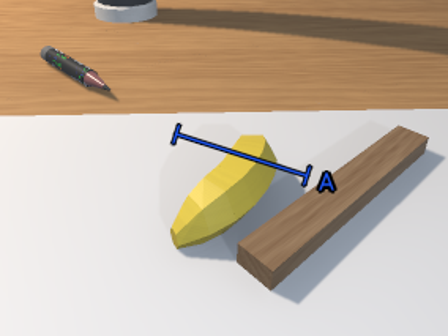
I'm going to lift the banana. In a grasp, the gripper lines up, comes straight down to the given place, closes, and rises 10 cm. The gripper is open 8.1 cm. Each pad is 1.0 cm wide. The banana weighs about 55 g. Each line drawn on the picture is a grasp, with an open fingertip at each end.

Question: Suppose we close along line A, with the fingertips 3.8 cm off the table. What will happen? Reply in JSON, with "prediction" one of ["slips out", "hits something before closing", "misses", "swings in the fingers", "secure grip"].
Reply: {"prediction": "misses"}
